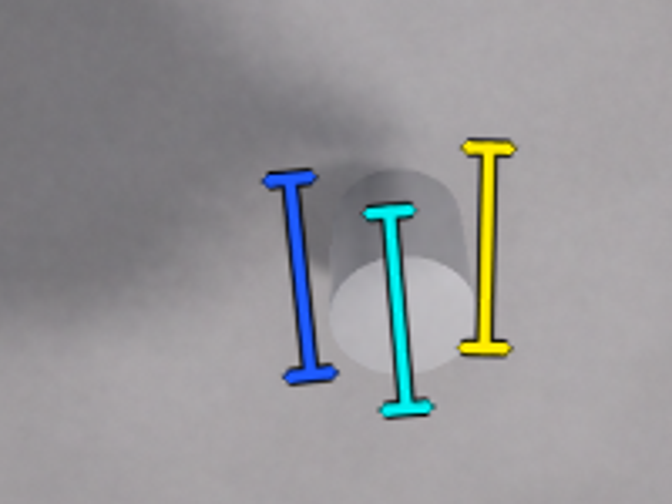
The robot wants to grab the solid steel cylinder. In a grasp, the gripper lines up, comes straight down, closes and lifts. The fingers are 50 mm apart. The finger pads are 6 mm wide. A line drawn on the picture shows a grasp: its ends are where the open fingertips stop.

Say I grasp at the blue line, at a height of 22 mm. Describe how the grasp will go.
The fingers miss it, and close on air.
